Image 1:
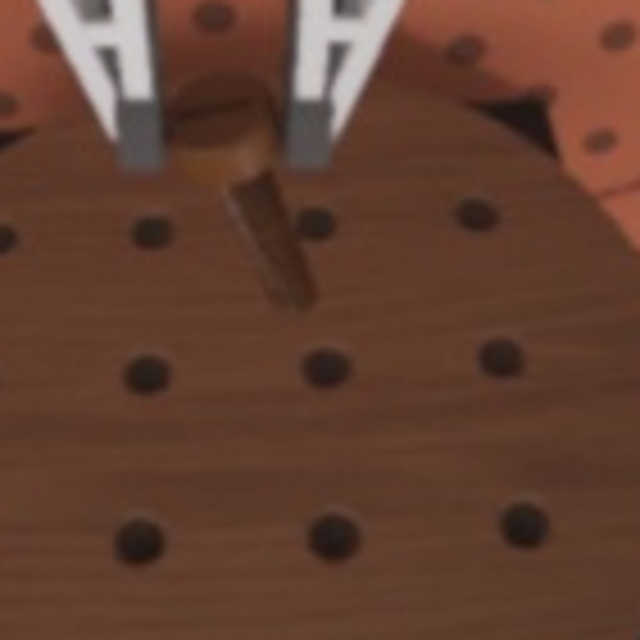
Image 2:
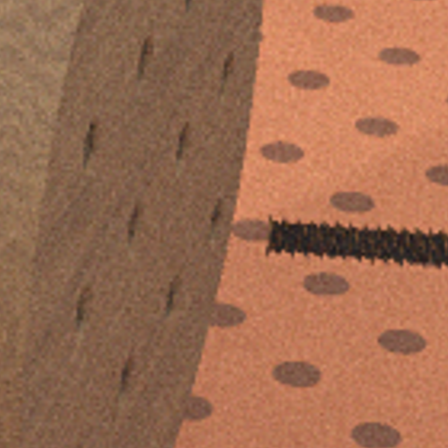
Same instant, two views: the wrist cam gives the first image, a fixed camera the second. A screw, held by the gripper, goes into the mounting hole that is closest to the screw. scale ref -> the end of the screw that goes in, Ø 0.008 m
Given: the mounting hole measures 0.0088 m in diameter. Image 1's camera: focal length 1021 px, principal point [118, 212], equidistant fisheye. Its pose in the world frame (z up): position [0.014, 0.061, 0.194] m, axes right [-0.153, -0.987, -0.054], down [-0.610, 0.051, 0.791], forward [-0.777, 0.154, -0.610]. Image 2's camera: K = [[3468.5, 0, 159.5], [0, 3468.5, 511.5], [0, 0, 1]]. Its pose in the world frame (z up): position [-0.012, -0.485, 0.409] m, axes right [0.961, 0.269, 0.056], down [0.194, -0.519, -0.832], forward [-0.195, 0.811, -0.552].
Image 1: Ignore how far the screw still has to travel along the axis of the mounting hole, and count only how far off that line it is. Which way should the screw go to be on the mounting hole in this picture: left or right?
right

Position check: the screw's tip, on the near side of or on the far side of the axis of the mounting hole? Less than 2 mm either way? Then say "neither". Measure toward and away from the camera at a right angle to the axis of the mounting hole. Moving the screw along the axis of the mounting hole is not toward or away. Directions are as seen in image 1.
neither

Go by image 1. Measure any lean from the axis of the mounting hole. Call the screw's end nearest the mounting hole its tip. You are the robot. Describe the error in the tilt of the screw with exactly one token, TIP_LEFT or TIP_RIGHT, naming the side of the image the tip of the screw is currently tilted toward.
TIP_RIGHT

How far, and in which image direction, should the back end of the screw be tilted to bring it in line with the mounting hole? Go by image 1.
12° to the right

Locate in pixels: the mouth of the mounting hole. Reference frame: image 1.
[325, 364]

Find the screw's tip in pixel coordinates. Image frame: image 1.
[295, 298]

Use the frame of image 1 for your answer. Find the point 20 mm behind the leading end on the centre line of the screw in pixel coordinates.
[265, 227]

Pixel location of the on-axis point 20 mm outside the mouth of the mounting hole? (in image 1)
[327, 306]

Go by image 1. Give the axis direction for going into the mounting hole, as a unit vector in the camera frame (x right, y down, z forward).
[0.15, 0.61, 0.78]

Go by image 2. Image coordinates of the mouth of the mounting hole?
[135, 228]

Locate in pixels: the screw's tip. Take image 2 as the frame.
[267, 235]

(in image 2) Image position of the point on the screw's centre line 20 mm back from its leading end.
[376, 244]

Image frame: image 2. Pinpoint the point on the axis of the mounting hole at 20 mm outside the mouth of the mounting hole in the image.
[241, 247]

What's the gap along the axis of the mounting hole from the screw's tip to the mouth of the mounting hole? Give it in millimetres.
23.5 mm

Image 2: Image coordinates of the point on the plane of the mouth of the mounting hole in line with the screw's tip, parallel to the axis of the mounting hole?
[143, 212]

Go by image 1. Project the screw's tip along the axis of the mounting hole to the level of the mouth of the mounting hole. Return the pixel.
[296, 368]
